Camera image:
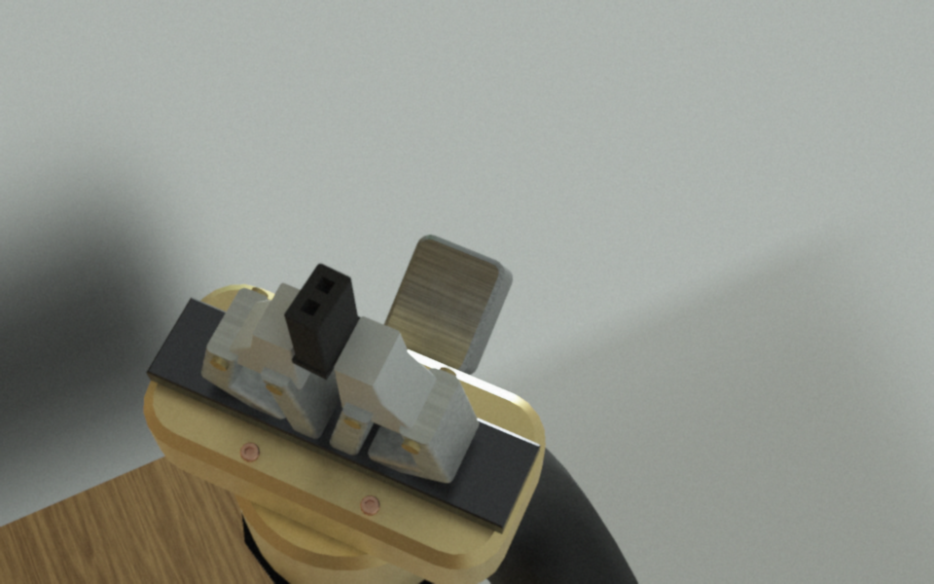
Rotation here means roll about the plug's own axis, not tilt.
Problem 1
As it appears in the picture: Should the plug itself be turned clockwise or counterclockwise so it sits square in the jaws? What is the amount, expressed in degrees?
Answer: Counterclockwise, 4°
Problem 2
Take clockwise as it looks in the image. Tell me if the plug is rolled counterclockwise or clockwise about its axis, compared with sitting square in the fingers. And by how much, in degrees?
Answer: Clockwise, 4°
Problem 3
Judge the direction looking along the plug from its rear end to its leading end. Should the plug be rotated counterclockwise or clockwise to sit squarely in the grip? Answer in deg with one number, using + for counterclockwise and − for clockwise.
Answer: -4
